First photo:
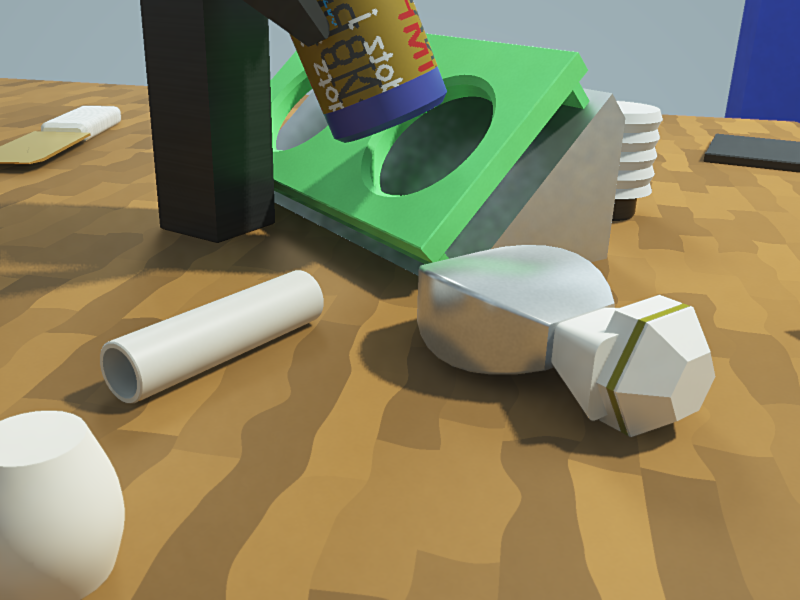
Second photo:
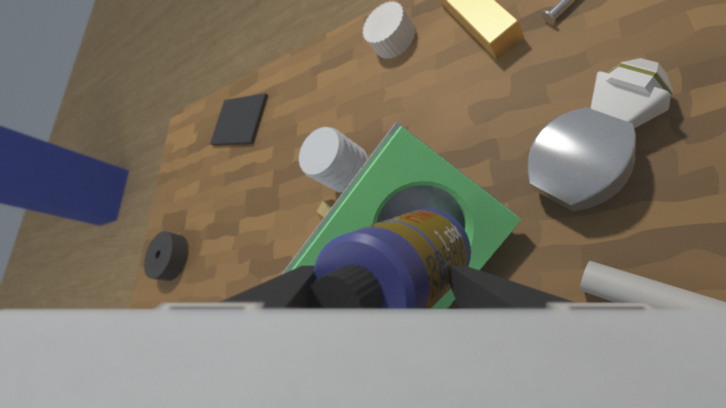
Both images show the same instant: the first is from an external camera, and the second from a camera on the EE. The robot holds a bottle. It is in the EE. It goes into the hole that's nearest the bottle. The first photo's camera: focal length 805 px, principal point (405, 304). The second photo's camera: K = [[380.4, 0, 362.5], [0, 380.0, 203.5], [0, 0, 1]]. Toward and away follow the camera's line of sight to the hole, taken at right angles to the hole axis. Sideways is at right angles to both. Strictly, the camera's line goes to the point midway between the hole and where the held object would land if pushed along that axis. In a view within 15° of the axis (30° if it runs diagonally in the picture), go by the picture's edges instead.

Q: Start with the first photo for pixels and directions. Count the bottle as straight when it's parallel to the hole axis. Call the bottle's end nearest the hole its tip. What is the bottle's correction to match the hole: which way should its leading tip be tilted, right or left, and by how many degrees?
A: Right, 17 degrees
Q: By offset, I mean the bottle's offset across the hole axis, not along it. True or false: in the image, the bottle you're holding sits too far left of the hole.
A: True
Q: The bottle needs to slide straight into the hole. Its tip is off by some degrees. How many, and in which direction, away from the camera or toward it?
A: 25 degrees, toward the camera.
